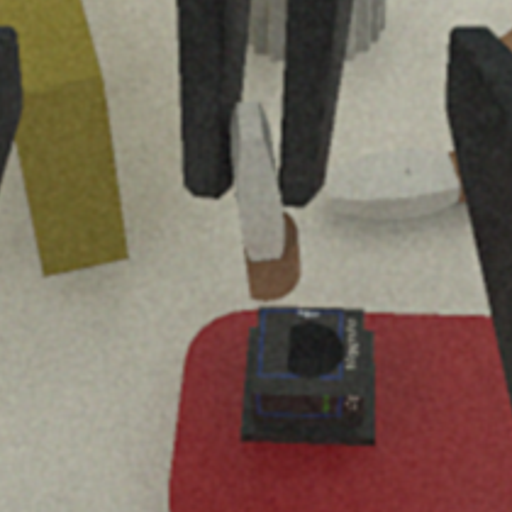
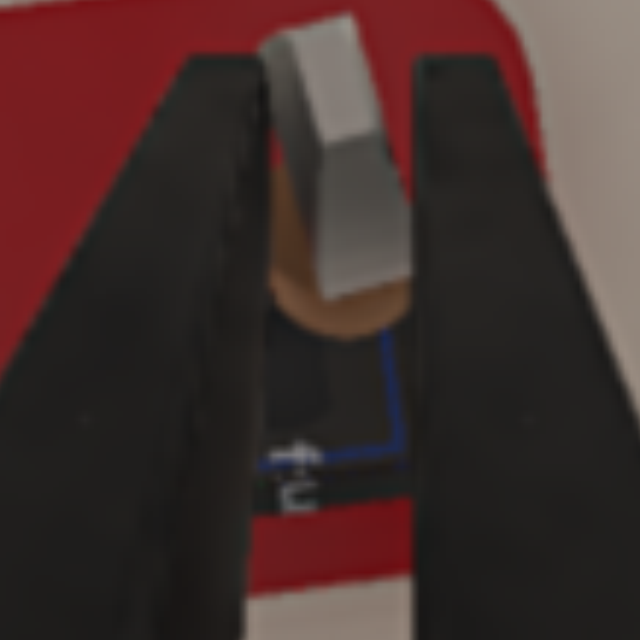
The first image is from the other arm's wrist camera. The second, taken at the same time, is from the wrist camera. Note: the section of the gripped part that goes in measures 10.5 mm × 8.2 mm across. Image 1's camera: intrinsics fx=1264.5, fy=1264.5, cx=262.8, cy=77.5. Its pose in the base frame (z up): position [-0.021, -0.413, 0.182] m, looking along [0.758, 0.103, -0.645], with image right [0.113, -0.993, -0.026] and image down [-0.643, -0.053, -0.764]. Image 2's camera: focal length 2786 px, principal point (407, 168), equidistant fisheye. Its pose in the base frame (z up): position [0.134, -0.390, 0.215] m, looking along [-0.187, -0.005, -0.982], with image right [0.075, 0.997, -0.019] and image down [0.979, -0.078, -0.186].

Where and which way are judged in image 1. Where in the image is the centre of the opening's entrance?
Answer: (309, 349)
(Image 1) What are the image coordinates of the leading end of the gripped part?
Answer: (267, 274)
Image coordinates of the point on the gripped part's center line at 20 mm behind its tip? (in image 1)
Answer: (257, 192)
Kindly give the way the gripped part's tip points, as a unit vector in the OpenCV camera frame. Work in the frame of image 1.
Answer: [0.07, 0.69, 0.72]
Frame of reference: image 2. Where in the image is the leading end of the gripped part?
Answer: (346, 260)
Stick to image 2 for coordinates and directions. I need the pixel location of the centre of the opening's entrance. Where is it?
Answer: (277, 353)
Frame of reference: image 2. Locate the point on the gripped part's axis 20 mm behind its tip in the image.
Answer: (339, 169)
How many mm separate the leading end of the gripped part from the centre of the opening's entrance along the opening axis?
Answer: 21.5 mm
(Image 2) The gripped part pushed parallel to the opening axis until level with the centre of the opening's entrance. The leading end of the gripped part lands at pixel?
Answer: (358, 306)
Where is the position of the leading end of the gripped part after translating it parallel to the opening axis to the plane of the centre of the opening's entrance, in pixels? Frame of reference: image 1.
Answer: (270, 361)
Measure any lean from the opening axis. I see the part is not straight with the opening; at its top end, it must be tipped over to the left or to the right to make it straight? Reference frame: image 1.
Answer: It must be tipped to the right.
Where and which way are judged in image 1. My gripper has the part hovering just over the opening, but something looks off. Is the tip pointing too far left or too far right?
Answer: Too far right.
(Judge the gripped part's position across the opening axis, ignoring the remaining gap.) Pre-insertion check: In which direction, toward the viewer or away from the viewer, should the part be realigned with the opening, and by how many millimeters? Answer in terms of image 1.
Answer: Away from the viewer, 2.3 mm
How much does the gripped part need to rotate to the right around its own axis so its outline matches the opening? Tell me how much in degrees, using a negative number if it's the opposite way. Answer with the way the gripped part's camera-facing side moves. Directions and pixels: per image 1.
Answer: -9
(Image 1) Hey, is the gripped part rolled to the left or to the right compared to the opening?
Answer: right
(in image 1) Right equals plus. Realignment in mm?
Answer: 6.5 mm
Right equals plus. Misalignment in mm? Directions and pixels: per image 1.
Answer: -6.5 mm
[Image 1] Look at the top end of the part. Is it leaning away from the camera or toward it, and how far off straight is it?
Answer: Toward the camera, 6 degrees
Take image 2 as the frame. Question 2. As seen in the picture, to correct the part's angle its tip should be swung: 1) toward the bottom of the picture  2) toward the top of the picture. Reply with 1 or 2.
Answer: 2
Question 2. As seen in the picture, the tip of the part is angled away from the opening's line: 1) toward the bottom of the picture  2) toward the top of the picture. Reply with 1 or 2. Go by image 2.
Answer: 1
